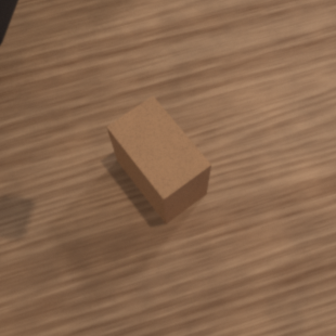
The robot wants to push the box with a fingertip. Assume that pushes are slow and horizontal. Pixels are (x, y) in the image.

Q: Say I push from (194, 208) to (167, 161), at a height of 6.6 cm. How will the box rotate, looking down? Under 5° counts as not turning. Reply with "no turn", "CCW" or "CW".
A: no turn
